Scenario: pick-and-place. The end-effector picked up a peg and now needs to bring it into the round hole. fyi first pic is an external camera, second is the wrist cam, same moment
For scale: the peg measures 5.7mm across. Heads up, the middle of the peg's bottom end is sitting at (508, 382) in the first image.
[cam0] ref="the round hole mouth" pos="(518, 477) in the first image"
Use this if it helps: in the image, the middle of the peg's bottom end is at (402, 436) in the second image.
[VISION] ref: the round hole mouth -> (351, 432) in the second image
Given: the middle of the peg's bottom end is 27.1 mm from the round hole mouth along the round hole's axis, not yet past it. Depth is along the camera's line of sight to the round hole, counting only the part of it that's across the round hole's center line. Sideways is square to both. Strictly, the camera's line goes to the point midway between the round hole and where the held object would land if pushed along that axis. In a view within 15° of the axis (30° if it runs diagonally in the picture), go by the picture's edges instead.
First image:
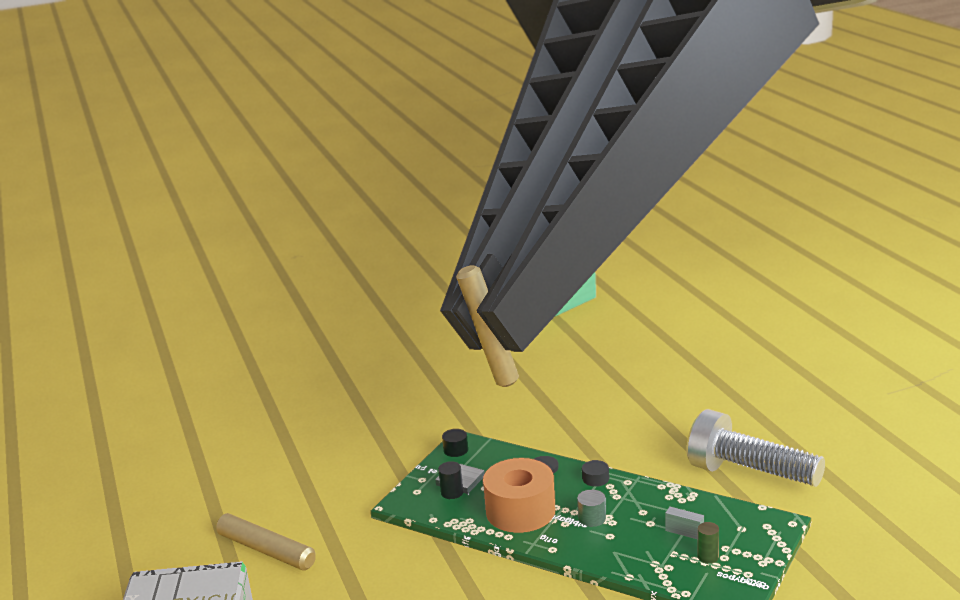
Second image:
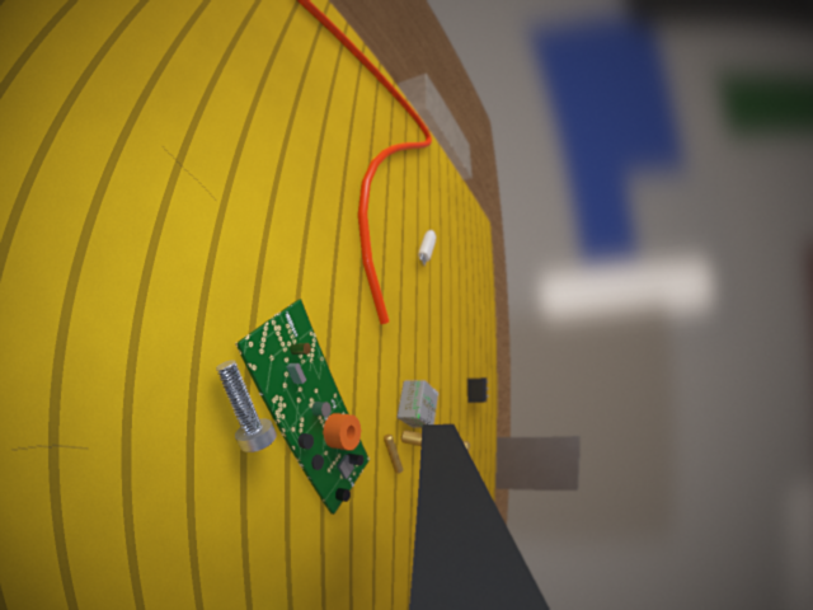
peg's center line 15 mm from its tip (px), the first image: (487, 326)
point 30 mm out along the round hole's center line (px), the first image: (510, 370)
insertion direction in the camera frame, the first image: [0.08, 0.90, 0.44]
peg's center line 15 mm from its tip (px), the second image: (435, 442)
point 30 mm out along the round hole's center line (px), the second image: (407, 437)
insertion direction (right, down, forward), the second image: [-0.88, 0.10, 0.46]
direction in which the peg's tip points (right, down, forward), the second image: [-0.95, -0.10, 0.31]
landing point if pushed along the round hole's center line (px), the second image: (351, 431)
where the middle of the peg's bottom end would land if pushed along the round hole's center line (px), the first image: (515, 479)
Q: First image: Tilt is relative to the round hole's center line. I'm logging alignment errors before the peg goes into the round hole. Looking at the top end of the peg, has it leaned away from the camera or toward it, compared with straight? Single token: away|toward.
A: away
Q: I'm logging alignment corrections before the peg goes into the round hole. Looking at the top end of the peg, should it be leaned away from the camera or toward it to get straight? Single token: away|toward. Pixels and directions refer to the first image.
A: toward
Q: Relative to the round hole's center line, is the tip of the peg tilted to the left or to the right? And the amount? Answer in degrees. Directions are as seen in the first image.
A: 14° right
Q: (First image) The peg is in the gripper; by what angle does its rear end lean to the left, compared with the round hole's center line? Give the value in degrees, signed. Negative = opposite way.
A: 14
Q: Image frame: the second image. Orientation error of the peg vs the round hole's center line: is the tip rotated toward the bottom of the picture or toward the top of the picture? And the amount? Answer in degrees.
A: 7° up
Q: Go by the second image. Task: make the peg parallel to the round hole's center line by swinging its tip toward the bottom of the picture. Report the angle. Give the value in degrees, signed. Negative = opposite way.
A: 7
